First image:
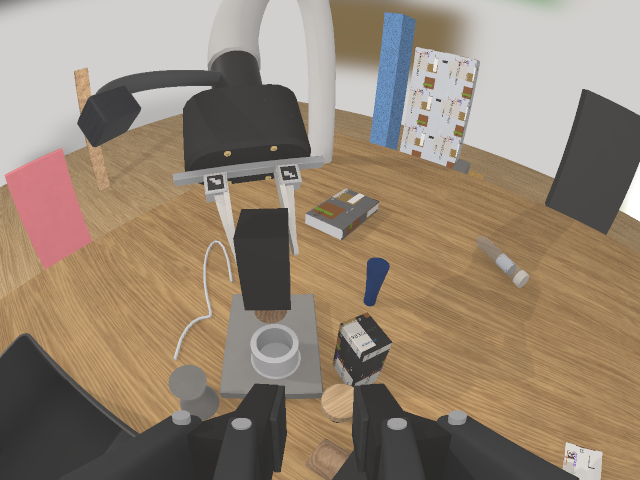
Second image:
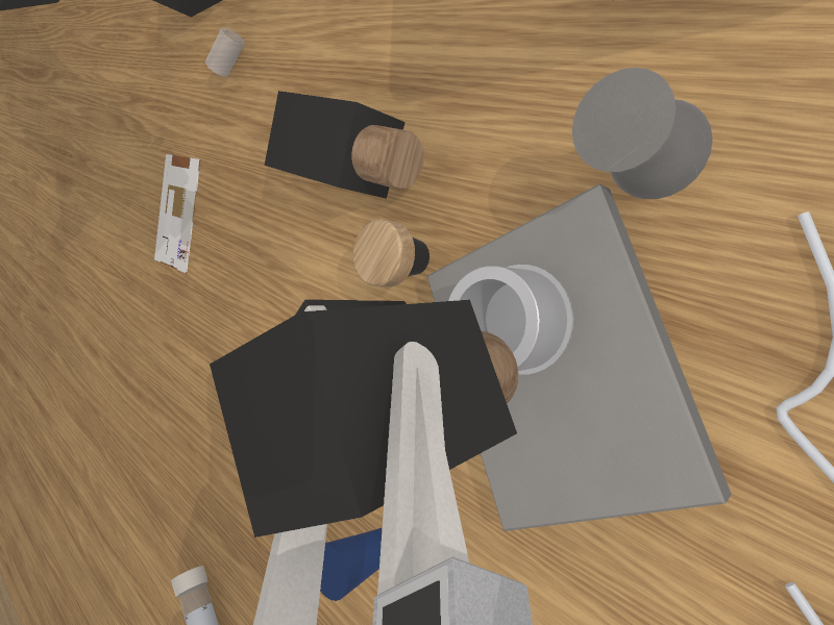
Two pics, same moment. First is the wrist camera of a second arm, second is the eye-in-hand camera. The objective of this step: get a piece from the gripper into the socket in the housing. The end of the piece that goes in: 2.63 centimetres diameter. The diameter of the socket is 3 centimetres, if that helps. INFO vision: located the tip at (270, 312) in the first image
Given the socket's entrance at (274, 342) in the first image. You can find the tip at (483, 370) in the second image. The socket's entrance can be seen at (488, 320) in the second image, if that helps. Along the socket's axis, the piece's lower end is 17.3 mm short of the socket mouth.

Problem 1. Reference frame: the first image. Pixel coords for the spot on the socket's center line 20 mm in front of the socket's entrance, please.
(273, 327)
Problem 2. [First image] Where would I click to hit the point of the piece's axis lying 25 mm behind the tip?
(268, 289)
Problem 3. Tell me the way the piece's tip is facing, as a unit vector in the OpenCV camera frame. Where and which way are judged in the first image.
[-0.03, 0.84, 0.54]
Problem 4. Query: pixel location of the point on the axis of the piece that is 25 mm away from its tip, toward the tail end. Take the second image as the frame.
(440, 383)
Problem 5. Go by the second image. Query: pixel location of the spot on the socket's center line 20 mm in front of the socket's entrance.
(456, 321)
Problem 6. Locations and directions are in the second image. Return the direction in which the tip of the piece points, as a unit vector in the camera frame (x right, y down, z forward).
[0.60, -0.06, 0.80]
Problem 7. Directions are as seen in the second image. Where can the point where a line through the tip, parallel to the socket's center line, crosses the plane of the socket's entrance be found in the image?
(509, 366)
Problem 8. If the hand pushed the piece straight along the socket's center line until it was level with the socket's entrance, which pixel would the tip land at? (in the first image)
(271, 325)
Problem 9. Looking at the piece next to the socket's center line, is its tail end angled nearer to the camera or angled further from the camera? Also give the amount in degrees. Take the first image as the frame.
further, 3.8°
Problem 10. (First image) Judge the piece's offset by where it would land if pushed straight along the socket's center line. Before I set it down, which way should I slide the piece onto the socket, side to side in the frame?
Right
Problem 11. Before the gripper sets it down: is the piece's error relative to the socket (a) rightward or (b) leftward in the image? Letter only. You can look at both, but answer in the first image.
b
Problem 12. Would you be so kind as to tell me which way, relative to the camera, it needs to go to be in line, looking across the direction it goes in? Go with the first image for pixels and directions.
Toward the camera
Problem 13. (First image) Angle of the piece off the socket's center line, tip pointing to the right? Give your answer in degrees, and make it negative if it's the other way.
+1.4
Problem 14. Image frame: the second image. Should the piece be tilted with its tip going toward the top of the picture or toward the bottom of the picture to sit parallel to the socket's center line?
down
